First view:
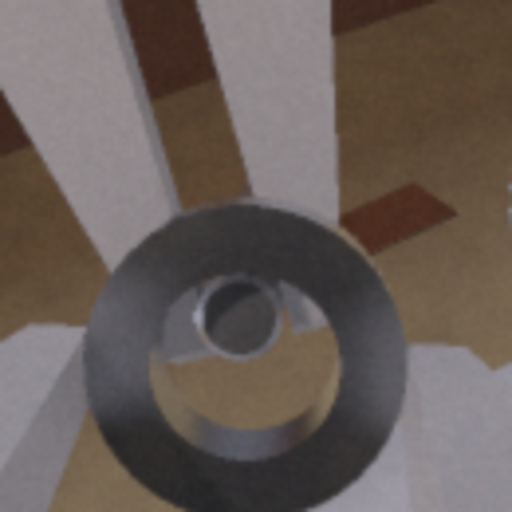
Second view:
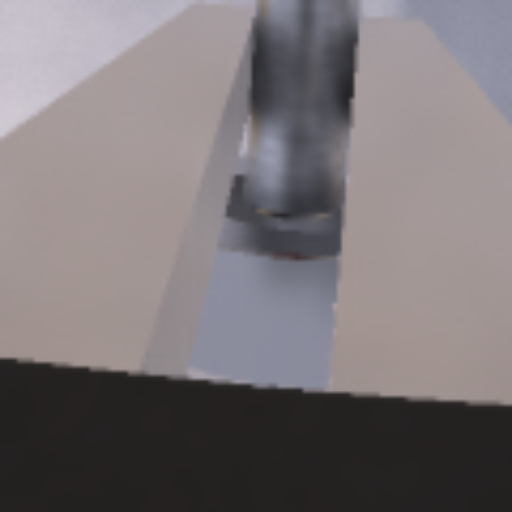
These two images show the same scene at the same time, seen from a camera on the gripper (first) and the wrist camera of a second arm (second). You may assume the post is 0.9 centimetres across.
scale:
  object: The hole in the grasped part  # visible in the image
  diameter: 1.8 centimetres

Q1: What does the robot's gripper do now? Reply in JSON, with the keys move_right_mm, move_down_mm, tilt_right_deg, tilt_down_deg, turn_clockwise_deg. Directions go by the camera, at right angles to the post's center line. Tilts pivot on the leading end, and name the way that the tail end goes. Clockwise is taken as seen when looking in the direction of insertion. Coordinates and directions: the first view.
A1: {"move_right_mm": -1.1, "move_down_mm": -2.7, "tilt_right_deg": 0, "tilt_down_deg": 0, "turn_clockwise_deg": 0}
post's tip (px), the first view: [238, 318]
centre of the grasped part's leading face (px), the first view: [249, 344]
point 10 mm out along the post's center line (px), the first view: [233, 336]
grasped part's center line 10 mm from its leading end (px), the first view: [245, 364]
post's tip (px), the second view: [293, 206]
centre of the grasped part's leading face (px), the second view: [299, 200]
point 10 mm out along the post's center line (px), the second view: [285, 310]
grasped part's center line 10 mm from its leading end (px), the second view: [291, 302]
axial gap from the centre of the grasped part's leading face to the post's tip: 0.3 mm
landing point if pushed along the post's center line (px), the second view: [299, 197]
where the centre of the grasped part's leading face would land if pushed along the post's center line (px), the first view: [249, 344]
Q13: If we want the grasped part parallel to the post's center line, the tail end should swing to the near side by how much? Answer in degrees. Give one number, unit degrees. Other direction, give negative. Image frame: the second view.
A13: 0
